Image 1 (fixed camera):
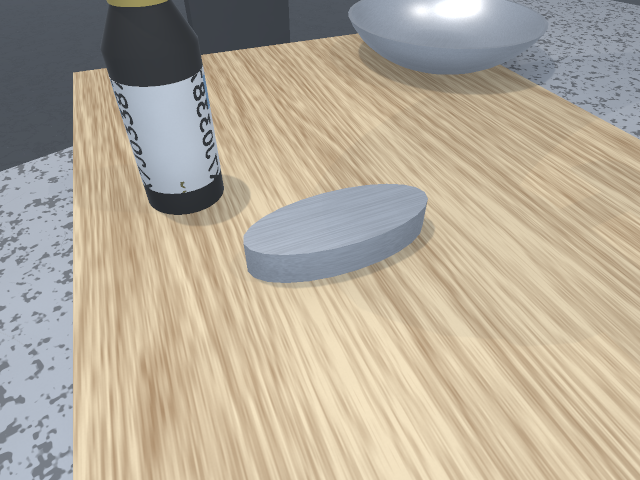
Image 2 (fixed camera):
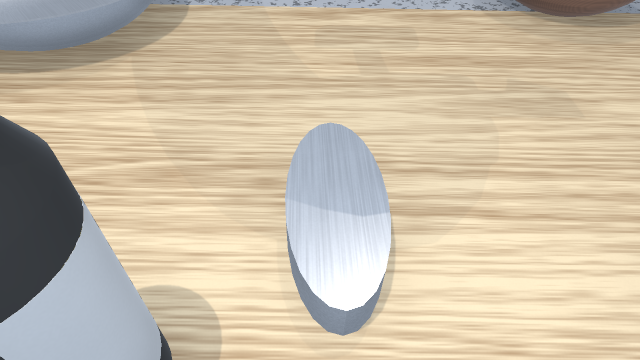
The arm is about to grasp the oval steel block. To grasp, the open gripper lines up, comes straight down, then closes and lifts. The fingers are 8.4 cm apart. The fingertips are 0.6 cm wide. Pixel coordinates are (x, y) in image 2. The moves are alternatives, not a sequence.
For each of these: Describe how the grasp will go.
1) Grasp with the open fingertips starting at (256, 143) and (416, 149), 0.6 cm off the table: A finger catches its edge, and pushes it aside.
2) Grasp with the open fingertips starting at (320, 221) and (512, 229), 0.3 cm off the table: A finger hits the oval steel block on the way in.
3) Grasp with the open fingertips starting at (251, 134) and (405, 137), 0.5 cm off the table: The fingers miss it, and close on air.
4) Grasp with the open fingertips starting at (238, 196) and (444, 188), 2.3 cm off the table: The fingers miss it, and close on air.
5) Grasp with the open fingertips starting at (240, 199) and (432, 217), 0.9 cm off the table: It's held firmly, and lifts cleanly.
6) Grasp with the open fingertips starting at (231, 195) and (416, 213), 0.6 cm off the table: It's held firmly, and lifts cleanly.
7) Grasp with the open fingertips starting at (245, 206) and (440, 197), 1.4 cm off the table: It's held firmly, and lifts cleanly.
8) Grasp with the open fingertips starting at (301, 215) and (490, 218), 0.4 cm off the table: A finger hits the oval steel block on the way in.
